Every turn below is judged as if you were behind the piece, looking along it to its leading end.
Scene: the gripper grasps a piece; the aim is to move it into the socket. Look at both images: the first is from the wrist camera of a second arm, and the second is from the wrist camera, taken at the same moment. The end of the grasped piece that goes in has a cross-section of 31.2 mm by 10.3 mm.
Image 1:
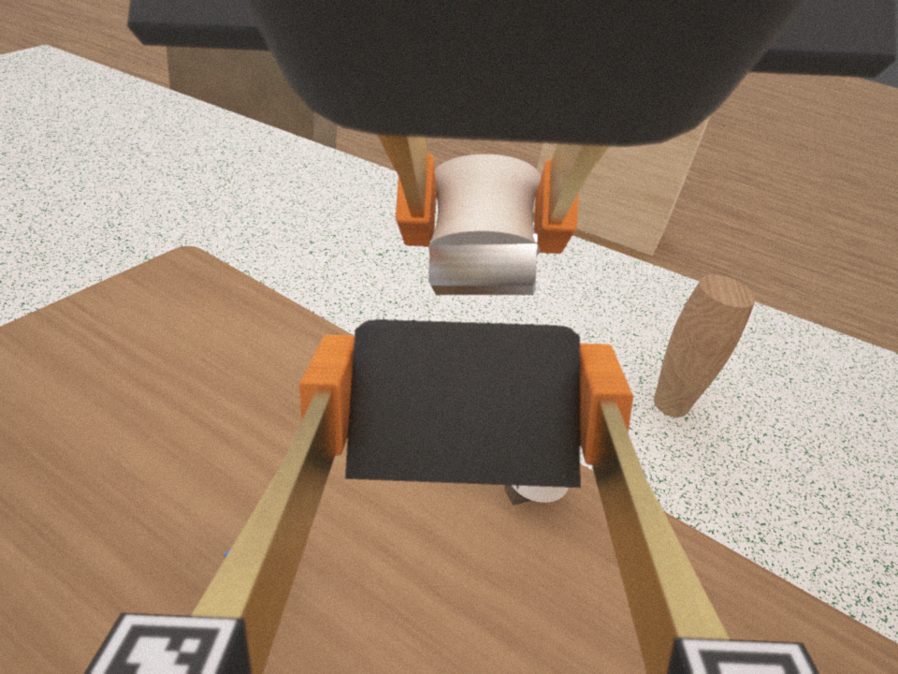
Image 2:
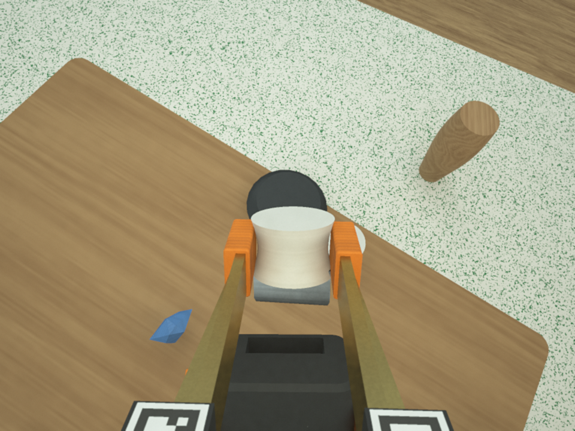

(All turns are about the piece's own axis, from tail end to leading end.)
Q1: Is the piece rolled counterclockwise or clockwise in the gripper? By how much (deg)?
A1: Clockwise, 6°
